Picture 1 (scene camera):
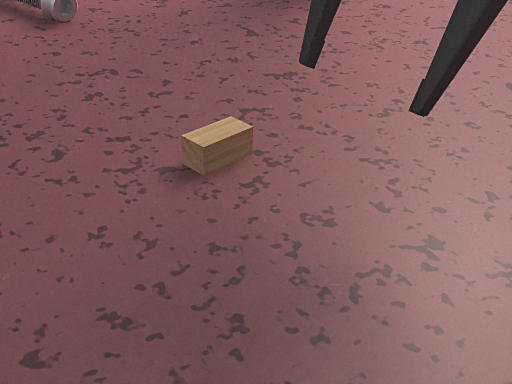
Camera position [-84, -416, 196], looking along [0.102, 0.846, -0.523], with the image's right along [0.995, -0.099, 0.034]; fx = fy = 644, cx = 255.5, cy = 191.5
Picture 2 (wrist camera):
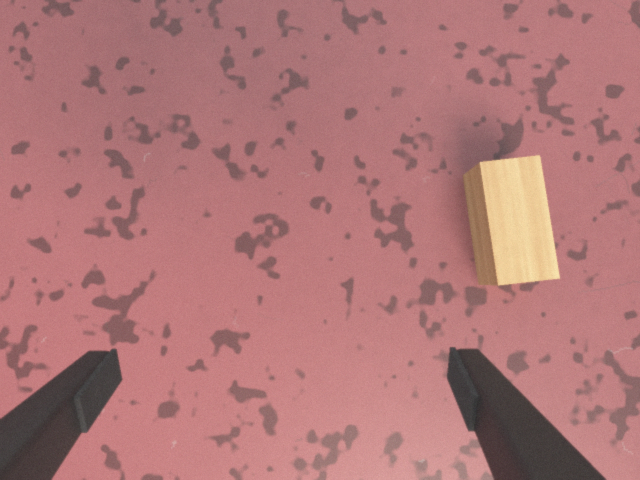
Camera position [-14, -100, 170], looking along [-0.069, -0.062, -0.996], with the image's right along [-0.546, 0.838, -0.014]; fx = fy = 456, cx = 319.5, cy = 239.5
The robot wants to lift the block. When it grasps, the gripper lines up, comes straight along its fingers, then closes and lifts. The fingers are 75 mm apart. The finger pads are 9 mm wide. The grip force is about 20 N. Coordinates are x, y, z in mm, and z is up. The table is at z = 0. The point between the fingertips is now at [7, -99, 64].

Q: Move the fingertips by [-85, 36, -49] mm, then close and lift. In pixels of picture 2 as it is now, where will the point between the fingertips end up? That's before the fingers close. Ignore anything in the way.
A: [519, 184]

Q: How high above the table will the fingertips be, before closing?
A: 15 mm

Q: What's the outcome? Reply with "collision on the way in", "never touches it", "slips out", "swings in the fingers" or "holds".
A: holds

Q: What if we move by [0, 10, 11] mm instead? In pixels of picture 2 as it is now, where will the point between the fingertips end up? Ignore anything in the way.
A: [320, 401]

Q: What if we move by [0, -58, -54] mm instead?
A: [160, 243]

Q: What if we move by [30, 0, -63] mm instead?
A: [253, 404]

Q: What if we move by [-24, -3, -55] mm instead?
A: [326, 272]

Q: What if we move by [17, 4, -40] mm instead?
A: [276, 393]

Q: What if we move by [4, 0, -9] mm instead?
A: [277, 370]

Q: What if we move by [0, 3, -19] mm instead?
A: [299, 355]
